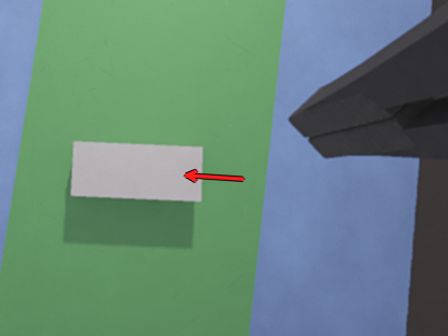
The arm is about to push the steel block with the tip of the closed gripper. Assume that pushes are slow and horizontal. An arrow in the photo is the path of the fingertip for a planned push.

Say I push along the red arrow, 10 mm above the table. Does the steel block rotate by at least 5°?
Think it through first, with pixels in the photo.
The push goes from (242, 179) to (186, 175).
In the photo, it goes mostly left.
The center of mass is at (136, 171).
The push's line passes through the center of mass.
Pushing left, through the center of mass, slides it with almost no turn.
Answer: No
